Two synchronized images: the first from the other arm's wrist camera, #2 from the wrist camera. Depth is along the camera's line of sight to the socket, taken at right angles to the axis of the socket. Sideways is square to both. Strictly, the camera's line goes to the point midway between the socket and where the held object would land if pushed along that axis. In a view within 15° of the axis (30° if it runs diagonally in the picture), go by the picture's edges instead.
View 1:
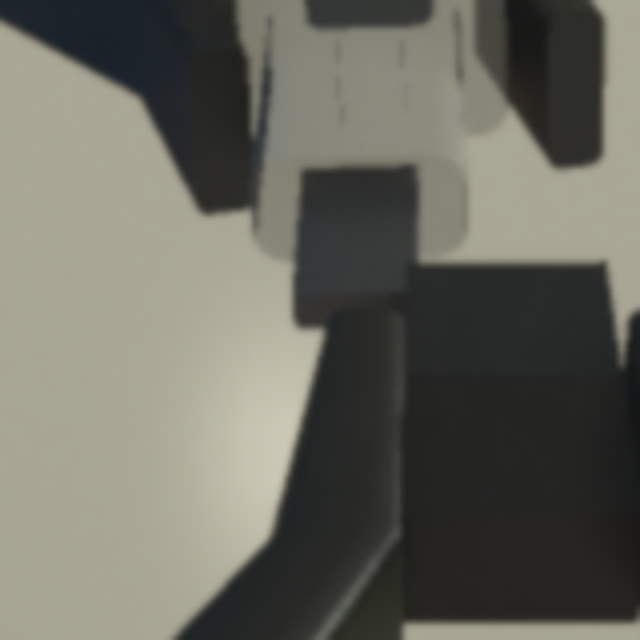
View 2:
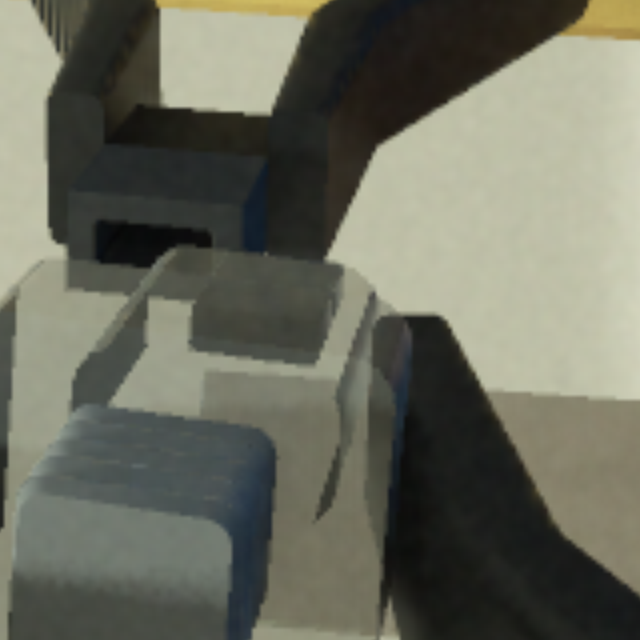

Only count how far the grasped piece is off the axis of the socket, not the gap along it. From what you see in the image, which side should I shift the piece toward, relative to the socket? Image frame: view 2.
The left

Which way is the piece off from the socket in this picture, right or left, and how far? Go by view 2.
Right, 9.4 mm

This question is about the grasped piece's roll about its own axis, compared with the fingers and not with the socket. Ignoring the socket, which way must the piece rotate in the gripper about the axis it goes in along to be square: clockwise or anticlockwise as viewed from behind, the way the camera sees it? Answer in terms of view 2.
anticlockwise

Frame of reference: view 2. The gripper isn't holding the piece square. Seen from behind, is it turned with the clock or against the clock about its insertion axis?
It's turned with the clock.

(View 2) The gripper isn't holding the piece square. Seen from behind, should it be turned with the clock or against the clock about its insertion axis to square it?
It should be turned against the clock.

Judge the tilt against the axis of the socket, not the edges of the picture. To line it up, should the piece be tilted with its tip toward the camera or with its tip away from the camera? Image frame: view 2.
Tilt it 4° with its tip toward the camera.

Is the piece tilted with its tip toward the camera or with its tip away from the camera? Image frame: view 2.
It's tilted 4° with its tip away from the camera.

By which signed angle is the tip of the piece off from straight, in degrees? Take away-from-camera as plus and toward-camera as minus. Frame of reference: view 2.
+4°
